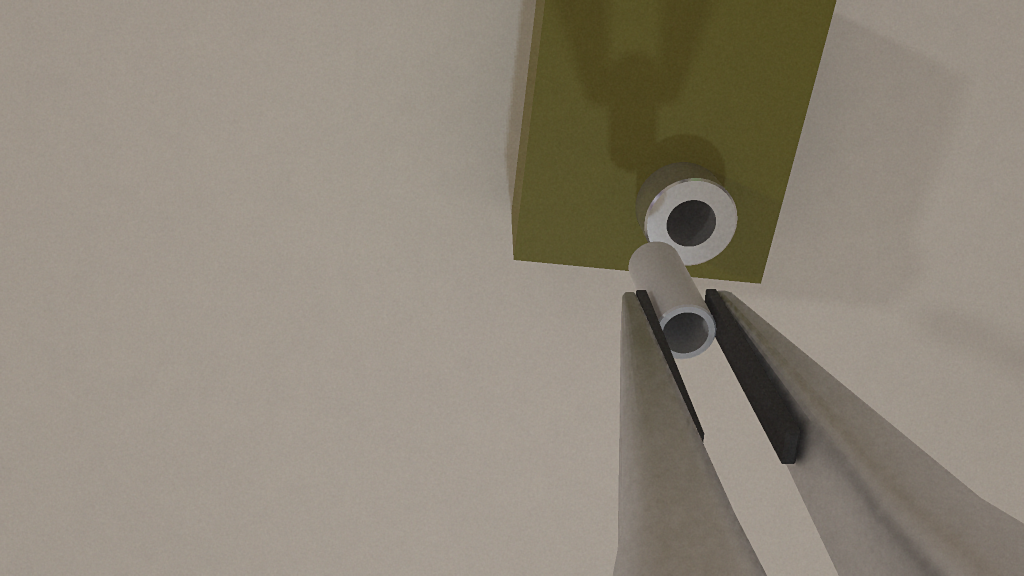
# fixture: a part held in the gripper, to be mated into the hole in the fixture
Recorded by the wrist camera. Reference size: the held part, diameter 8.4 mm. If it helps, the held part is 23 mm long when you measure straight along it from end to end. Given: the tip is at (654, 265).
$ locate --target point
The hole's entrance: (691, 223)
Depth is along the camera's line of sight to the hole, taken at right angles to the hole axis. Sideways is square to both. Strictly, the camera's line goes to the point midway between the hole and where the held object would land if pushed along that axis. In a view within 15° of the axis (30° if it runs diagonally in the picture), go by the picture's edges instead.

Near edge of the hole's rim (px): (680, 203)
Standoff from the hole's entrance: 13.9 mm
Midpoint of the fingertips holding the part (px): (674, 301)
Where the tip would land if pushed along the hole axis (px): (640, 234)
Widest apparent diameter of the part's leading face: 53 px
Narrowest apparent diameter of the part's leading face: 47 px
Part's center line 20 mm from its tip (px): (680, 322)

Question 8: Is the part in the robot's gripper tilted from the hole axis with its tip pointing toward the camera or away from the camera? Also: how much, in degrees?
0 degrees
